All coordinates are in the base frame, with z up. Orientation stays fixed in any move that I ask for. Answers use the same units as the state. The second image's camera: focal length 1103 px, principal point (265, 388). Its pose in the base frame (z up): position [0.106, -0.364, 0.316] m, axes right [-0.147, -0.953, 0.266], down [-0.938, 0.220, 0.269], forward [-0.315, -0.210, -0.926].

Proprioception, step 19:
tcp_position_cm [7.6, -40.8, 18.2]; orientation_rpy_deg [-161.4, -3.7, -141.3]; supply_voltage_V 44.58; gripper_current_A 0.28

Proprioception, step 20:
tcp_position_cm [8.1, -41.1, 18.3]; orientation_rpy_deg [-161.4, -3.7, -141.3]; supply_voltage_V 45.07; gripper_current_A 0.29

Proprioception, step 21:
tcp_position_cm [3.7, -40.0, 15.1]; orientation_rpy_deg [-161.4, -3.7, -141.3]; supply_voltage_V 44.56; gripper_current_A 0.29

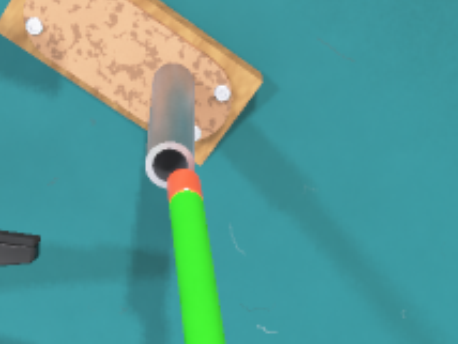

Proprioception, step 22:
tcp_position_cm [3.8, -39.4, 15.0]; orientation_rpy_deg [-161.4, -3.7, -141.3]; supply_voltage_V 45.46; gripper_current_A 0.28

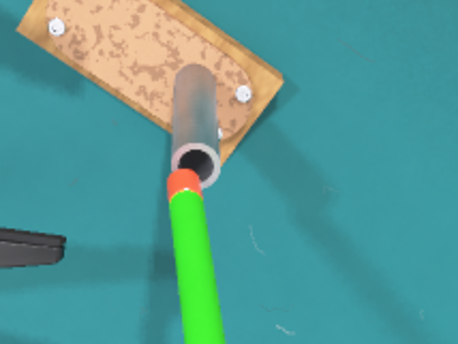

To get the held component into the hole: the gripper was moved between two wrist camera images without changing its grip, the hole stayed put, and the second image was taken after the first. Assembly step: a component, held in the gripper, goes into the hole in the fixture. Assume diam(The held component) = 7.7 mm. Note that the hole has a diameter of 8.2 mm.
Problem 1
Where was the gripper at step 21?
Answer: [3.7, -40.0, 15.1]

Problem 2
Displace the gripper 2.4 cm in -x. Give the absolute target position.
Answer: [1.4, -39.4, 15.0]
